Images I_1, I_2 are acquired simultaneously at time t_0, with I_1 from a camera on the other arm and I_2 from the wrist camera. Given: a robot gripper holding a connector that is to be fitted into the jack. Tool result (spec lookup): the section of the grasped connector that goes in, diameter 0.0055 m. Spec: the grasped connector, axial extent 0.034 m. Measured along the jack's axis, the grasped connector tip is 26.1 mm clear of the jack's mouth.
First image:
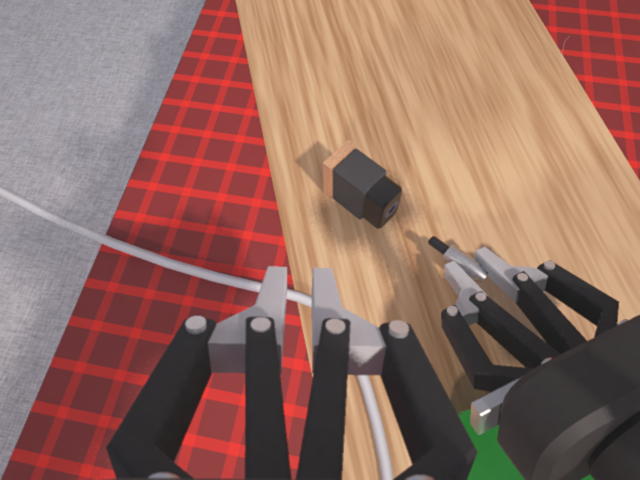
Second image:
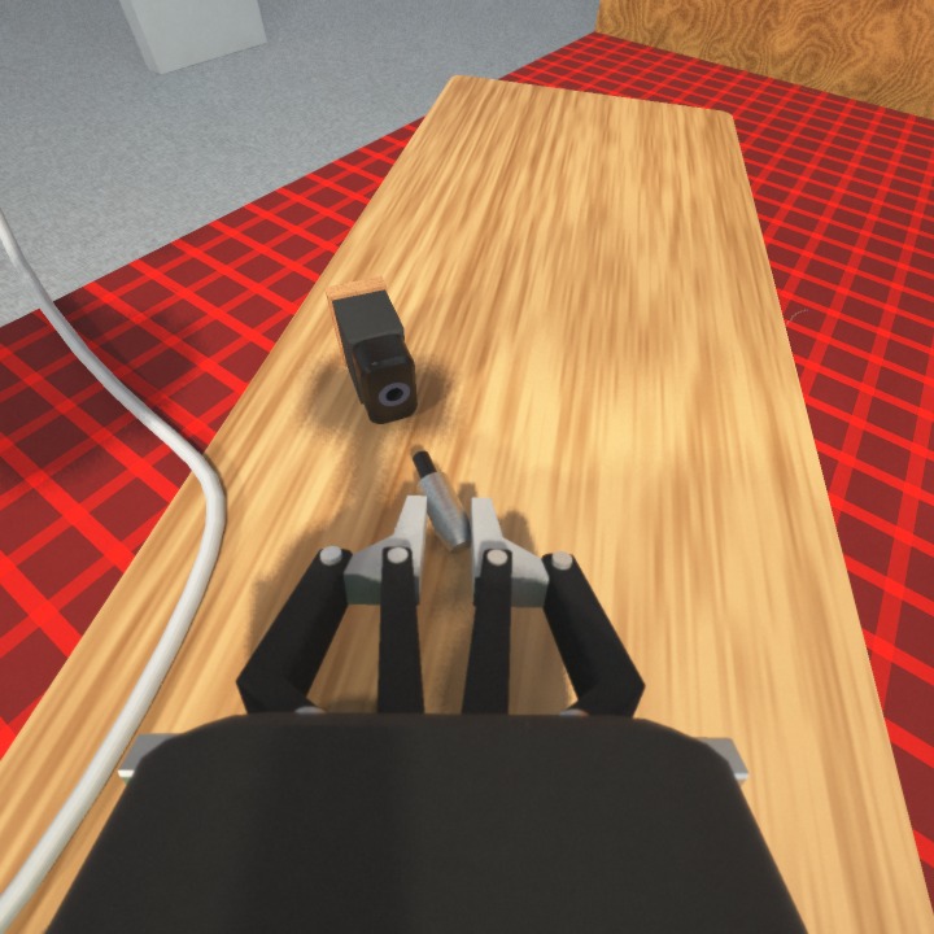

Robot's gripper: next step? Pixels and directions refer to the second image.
It's lined up and straight, so push it straight in.
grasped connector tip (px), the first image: (430, 239)
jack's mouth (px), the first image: (391, 209)
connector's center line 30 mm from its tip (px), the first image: (478, 273)
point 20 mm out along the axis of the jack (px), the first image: (421, 231)
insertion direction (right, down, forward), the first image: [-0.73, -0.61, 0.31]
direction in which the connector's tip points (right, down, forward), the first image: [-0.74, -0.59, 0.32]
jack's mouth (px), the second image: (394, 394)
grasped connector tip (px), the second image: (419, 454)
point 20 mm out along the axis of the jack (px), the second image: (413, 439)
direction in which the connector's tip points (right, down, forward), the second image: [-0.40, -0.77, 0.51]
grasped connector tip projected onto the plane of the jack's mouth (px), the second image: (394, 395)
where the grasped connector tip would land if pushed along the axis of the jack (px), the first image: (391, 209)
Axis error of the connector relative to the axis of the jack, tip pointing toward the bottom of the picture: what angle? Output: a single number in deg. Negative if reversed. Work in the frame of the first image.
1.7
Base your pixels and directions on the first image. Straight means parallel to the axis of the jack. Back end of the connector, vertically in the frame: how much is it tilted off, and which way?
1.7°, up
